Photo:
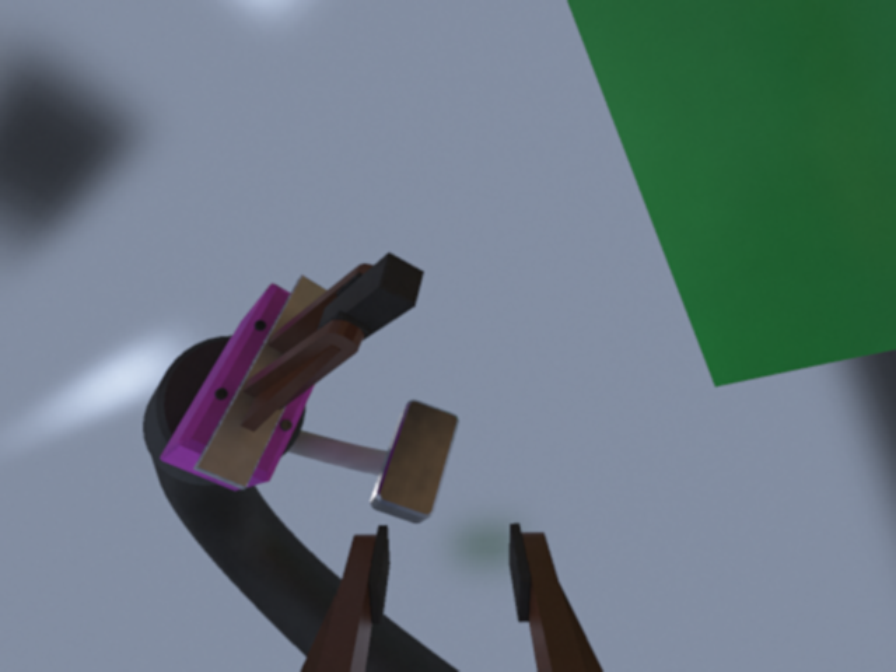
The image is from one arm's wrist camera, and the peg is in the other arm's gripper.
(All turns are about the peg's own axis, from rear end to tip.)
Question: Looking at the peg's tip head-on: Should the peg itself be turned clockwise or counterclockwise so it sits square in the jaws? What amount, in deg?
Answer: clockwise, 6°
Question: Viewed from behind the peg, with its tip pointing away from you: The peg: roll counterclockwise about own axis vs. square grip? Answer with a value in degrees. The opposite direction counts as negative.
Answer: -6
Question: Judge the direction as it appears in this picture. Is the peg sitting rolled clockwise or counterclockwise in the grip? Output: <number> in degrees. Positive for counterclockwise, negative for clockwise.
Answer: 6
